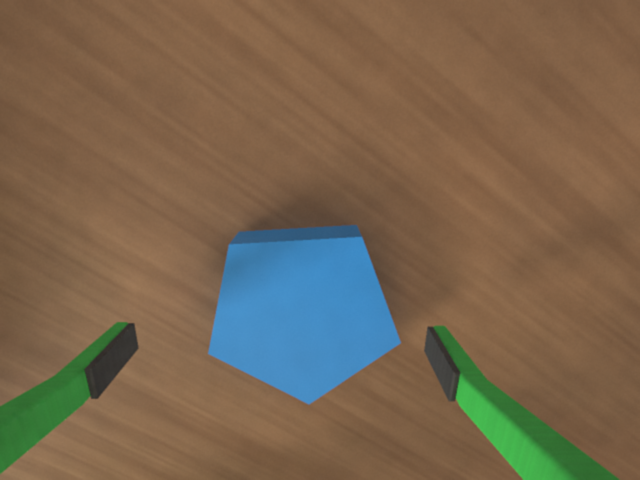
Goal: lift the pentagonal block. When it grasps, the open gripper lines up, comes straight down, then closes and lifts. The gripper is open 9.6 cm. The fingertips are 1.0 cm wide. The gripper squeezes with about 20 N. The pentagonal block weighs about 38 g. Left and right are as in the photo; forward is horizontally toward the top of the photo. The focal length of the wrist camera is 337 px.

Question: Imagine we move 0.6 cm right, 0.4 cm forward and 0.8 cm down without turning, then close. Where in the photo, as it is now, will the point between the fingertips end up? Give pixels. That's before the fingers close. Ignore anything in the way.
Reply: [299, 314]

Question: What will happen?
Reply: It's held firmly, and lifts cleanly.

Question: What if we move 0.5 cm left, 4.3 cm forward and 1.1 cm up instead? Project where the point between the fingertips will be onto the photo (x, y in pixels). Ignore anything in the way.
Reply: [252, 219]
